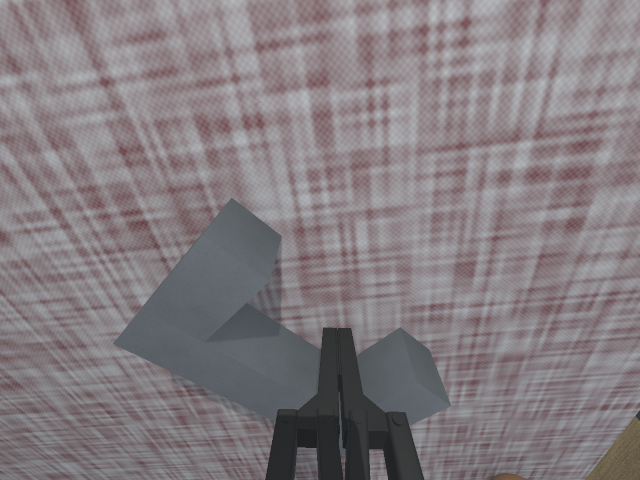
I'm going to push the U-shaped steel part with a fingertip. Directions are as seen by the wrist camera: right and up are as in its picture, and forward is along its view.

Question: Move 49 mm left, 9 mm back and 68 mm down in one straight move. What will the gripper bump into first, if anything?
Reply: The U-shaped steel part

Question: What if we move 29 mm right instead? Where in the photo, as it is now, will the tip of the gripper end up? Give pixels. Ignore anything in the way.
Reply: (390, 337)

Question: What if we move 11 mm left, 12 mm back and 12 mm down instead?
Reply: (315, 369)

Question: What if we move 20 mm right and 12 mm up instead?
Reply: (374, 314)

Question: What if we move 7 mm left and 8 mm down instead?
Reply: (324, 352)
